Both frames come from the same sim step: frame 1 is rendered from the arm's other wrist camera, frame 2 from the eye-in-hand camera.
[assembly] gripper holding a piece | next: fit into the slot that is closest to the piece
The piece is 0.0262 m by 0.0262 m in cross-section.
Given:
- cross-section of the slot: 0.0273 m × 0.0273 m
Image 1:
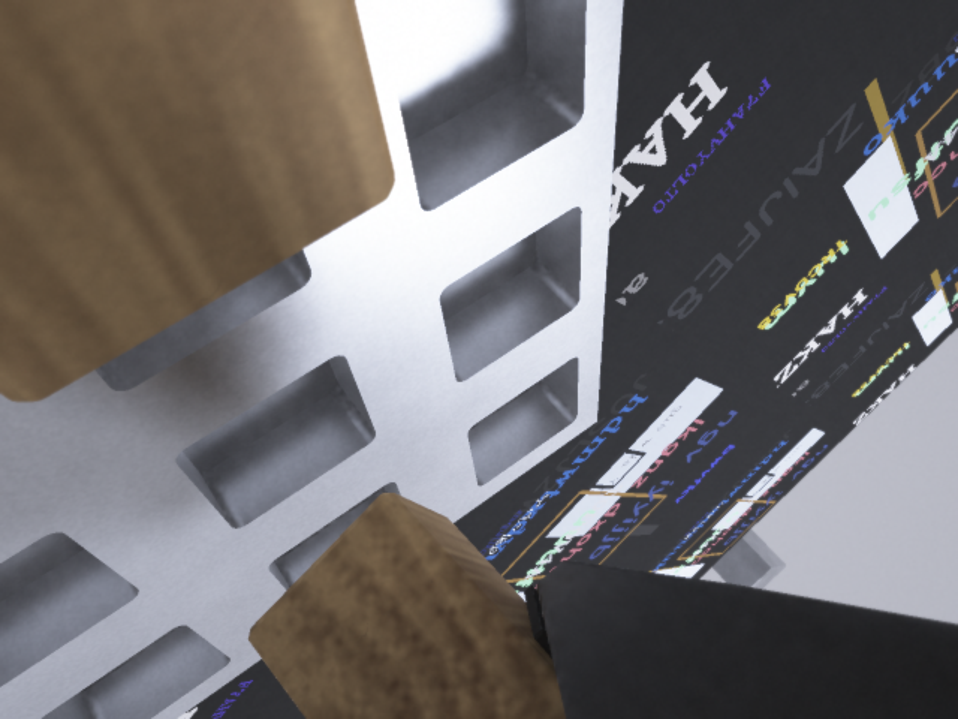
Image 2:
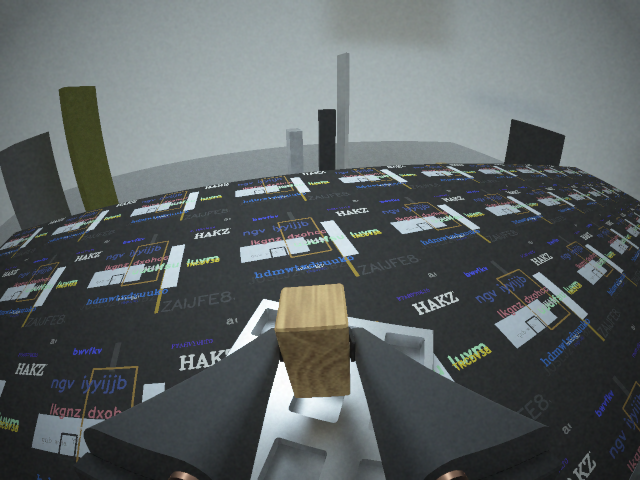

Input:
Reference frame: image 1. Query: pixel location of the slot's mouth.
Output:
[286, 446]
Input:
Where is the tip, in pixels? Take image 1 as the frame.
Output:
[353, 568]
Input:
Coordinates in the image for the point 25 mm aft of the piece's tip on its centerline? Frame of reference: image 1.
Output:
[471, 709]
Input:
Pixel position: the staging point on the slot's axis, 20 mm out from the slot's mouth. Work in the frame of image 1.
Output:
[353, 547]
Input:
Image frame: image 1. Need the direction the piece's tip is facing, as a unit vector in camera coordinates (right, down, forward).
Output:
[-0.67, -0.63, 0.40]
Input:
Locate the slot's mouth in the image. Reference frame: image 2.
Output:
[318, 396]
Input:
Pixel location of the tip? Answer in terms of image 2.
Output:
[322, 376]
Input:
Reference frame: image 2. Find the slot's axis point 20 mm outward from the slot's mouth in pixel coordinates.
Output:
[318, 379]
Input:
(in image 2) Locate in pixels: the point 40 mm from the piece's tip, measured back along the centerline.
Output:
[313, 319]
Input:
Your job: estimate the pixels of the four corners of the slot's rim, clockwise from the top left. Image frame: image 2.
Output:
[303, 371], [348, 382], [336, 423], [287, 410]
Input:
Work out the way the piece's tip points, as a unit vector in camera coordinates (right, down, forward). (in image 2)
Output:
[0.09, 0.89, 0.45]
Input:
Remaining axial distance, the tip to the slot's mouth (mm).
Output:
22.1 mm
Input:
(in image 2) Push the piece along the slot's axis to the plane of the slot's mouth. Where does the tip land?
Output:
[322, 395]
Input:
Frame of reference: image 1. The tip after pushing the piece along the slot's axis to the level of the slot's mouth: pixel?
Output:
[279, 456]
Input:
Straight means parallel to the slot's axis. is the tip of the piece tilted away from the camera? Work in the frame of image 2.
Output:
no
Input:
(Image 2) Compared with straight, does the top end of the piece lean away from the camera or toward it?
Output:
away
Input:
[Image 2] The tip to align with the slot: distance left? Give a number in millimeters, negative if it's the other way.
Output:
+2.0
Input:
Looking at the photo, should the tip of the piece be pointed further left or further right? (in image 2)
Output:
It should be pointed further left.
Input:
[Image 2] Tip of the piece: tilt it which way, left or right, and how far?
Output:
5° to the left
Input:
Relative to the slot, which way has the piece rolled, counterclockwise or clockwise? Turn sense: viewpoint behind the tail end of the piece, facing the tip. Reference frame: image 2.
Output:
Counterclockwise
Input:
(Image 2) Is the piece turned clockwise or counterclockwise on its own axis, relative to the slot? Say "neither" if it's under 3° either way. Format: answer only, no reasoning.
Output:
Counterclockwise
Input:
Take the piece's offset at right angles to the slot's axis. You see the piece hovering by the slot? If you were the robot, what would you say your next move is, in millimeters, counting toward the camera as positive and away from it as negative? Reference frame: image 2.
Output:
+0.9 mm
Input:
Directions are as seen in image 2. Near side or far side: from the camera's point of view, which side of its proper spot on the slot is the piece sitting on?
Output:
Far side
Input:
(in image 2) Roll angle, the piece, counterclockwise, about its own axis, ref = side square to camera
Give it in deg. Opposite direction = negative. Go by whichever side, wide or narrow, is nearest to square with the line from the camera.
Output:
-6
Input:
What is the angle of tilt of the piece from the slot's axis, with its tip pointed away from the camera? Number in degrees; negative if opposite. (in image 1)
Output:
-3
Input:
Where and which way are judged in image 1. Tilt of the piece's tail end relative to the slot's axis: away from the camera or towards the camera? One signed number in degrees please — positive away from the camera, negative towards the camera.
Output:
+3
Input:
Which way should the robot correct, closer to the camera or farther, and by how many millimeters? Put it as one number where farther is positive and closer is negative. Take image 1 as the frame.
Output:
-1.4 mm
